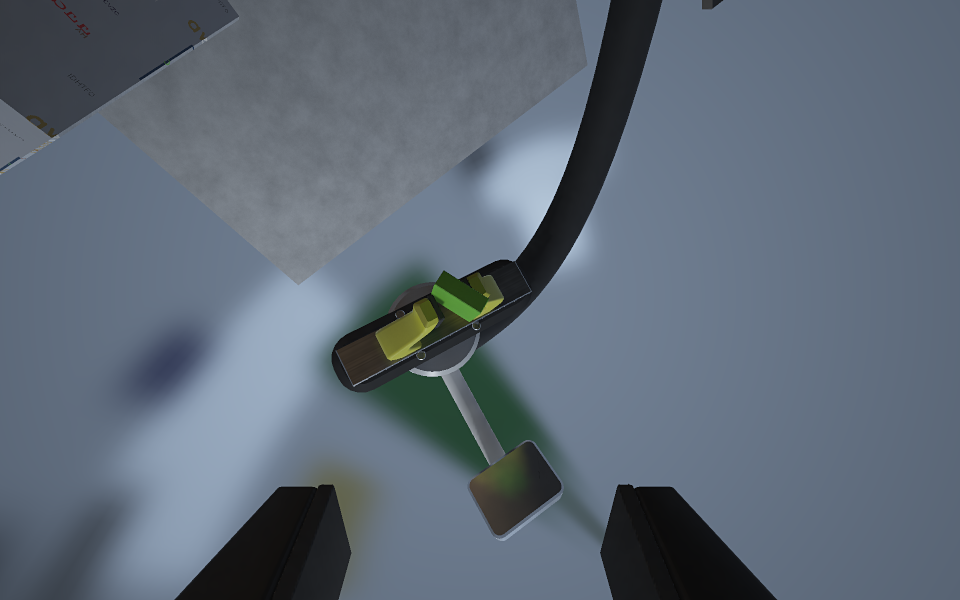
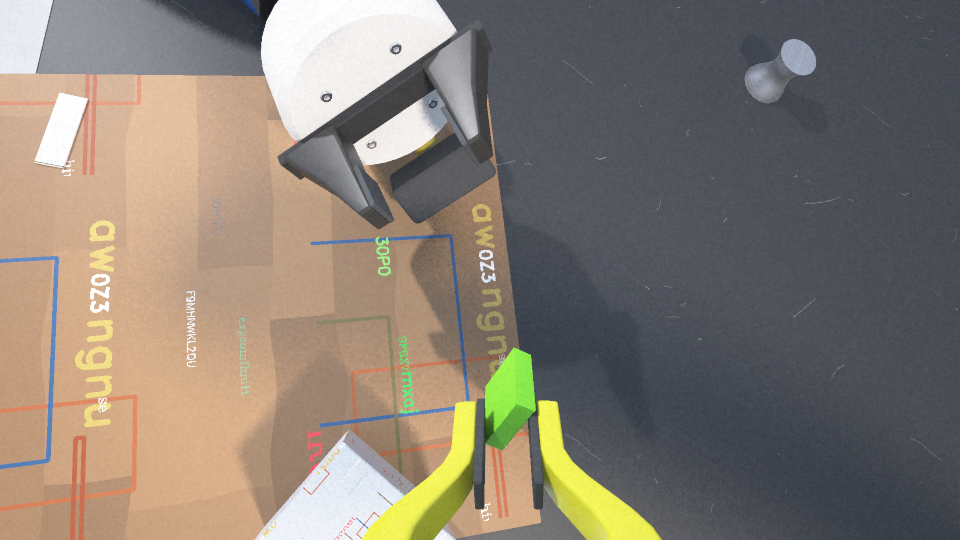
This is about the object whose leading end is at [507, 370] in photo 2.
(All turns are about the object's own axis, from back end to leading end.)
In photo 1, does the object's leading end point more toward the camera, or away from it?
Toward
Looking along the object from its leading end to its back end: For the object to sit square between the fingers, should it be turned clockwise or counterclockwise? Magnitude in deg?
30° clockwise
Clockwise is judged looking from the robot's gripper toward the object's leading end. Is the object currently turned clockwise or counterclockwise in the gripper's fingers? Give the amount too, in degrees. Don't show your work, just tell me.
30° clockwise
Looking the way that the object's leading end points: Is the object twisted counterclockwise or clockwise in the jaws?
Clockwise
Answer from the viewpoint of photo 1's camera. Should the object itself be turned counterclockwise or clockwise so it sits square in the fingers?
Clockwise
